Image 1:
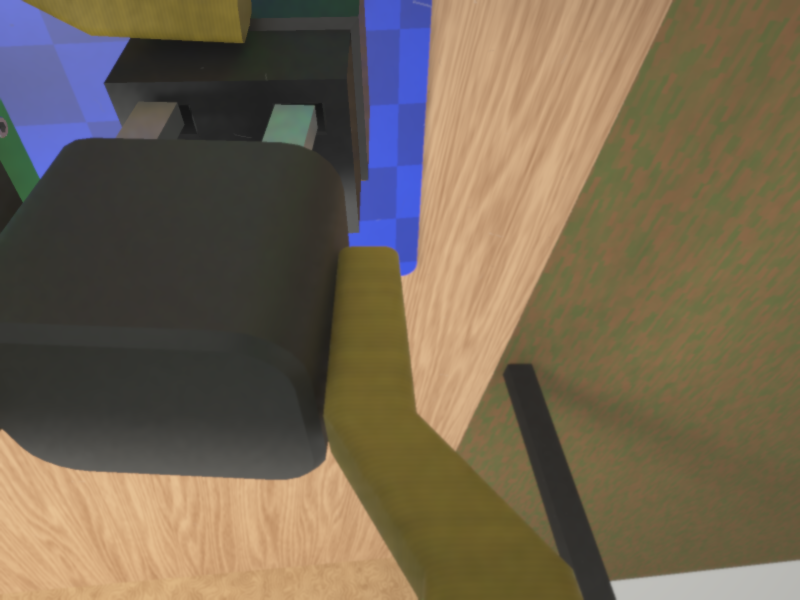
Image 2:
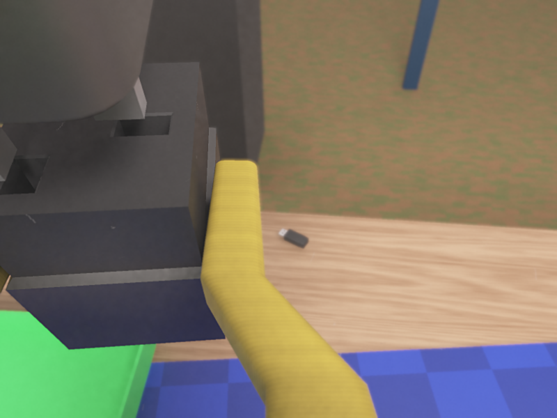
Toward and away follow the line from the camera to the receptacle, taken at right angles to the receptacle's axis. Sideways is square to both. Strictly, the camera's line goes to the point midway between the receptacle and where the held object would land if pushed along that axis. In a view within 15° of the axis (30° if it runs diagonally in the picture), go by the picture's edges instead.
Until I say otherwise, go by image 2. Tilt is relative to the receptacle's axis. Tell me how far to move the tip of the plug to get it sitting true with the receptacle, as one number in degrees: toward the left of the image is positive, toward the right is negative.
2°

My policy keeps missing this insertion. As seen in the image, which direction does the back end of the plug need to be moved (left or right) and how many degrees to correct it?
Right, 2 degrees

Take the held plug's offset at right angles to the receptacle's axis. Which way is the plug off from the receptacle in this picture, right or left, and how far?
Left, 2.5 mm

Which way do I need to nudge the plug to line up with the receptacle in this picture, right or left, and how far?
Right, 2.5 mm

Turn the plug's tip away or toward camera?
toward

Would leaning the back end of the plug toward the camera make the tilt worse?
Yes
